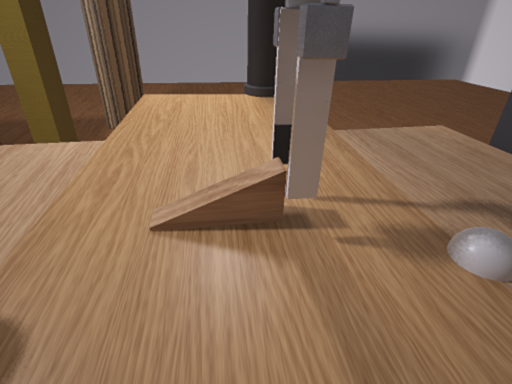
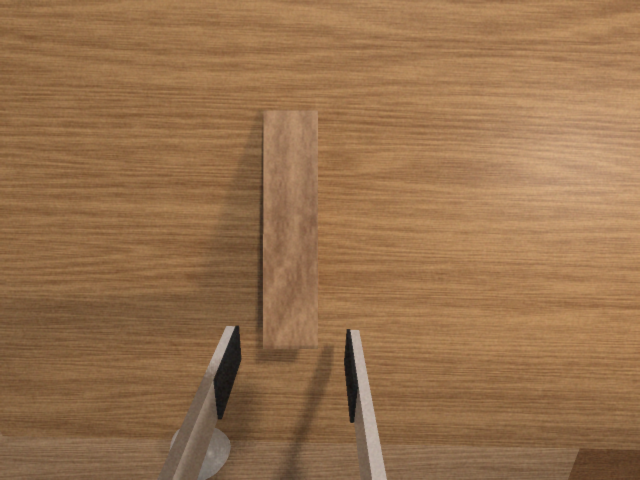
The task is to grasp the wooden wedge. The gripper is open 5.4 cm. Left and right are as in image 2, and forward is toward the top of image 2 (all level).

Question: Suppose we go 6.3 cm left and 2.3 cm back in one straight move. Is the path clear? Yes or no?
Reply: Yes
